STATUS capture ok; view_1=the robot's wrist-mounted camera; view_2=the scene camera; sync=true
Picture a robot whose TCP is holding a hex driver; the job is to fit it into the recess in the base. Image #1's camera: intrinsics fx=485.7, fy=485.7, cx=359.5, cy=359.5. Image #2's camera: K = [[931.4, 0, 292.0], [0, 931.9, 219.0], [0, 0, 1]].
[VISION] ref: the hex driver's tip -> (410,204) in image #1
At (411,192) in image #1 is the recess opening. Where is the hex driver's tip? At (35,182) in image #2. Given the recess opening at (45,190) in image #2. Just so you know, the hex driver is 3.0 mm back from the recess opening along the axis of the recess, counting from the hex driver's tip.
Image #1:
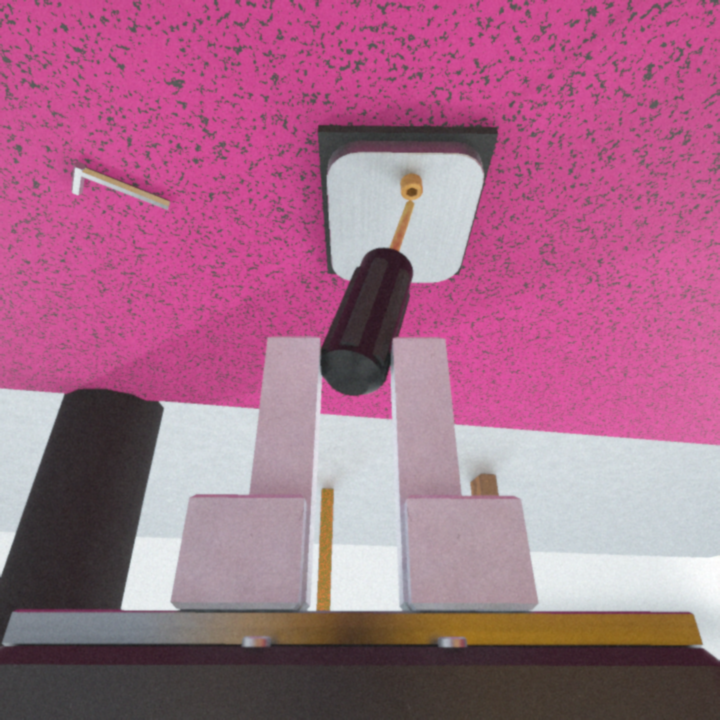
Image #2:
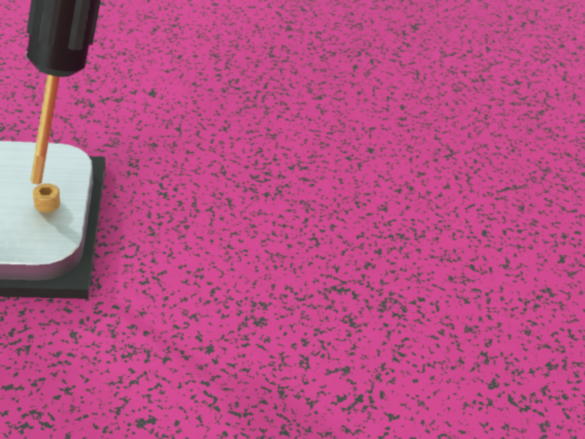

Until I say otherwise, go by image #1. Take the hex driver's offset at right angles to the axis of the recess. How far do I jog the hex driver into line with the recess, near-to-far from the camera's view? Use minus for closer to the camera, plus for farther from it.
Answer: -2.8 mm
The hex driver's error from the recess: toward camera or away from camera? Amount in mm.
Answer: Away from camera, 2.8 mm.
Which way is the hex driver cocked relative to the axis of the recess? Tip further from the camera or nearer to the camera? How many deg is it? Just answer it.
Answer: further, 13°
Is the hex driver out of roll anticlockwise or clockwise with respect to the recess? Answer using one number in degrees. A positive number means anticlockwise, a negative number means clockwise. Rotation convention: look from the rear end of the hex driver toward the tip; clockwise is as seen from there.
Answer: 0
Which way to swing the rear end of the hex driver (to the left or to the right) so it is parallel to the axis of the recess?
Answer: right
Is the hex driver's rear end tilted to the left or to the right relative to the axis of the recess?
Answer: left
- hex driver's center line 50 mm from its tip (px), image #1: (380,287)
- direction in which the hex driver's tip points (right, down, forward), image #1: [0.25, -0.72, 0.65]
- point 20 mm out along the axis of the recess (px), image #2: (41,140)
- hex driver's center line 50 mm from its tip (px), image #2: (60,31)
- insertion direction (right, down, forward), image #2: [-0.11, 0.74, 0.67]
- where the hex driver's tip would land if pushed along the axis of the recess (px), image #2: (36,189)
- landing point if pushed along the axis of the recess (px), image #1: (409,198)
